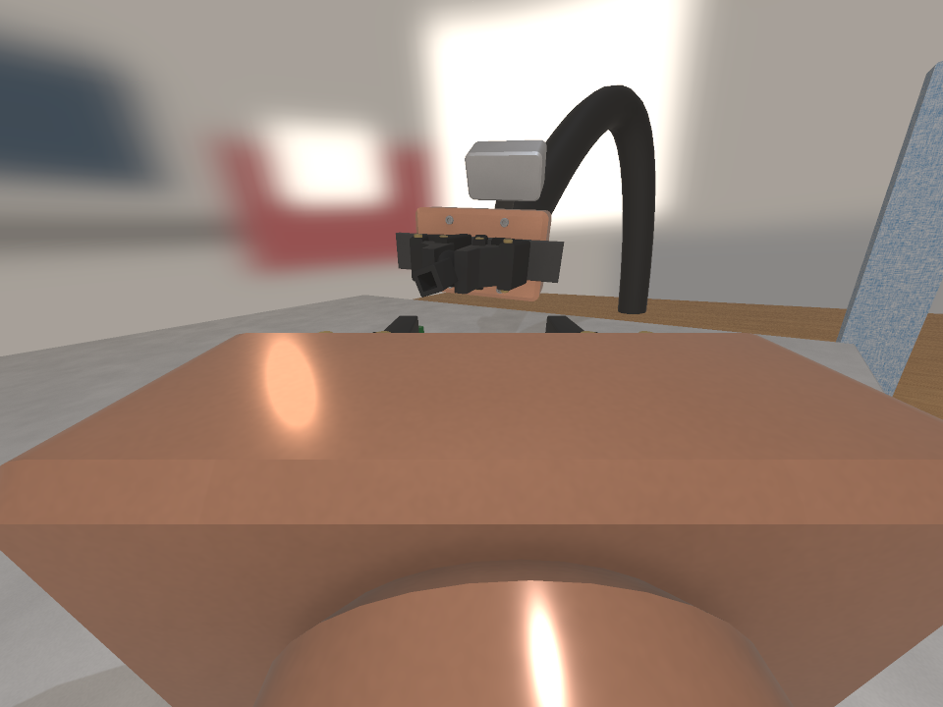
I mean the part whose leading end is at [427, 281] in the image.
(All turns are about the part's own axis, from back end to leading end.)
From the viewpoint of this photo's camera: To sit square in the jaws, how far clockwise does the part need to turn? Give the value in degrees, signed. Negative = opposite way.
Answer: 22
